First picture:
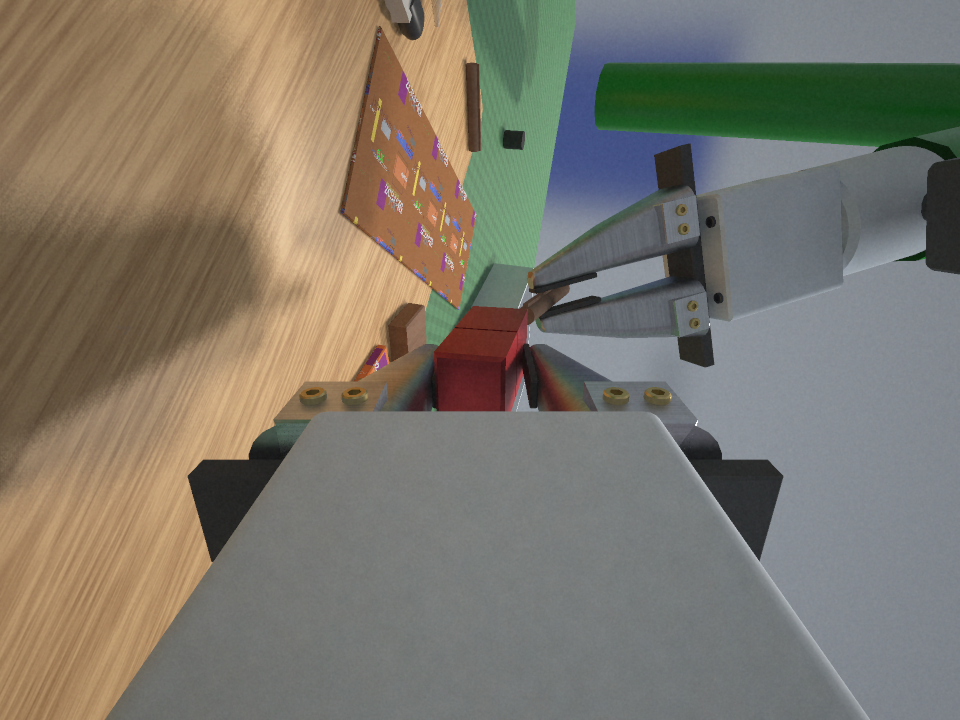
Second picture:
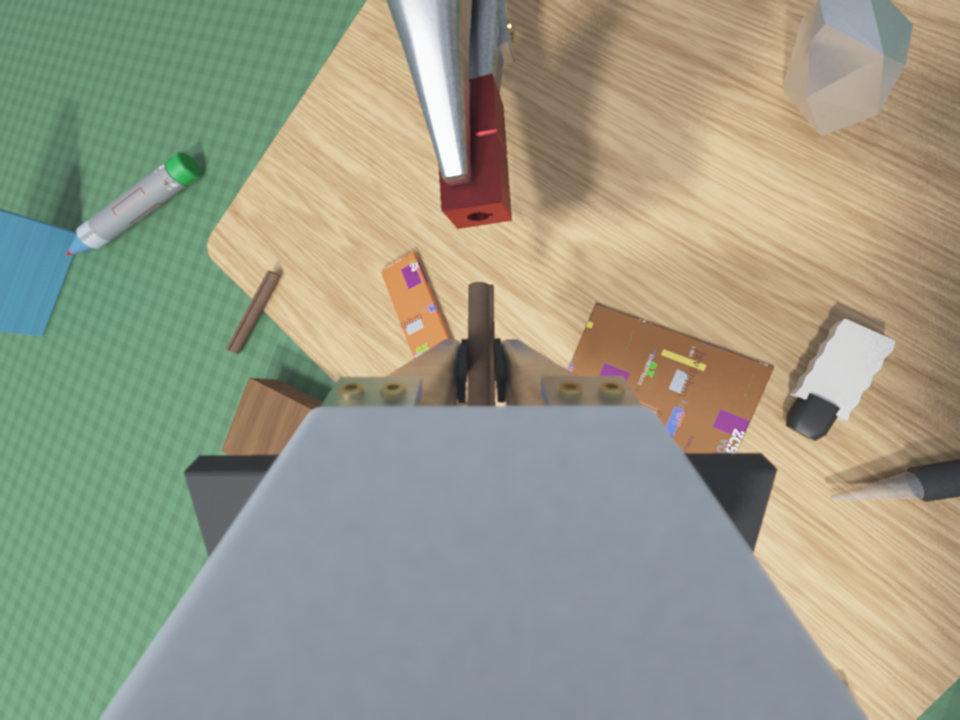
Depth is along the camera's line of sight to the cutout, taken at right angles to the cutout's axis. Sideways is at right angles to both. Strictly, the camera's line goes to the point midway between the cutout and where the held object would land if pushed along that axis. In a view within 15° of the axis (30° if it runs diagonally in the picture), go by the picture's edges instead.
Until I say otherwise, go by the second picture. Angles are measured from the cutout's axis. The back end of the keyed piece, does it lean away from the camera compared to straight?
No

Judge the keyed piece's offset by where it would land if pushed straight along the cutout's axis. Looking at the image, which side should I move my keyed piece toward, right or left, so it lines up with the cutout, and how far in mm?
Right, 1.3 mm

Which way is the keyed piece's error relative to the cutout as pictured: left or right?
Left

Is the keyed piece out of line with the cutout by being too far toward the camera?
Yes

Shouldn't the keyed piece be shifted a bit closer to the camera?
No

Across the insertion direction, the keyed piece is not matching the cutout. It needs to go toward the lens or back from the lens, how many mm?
Back from the lens, 5.5 mm.

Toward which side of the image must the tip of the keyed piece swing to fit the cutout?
Left
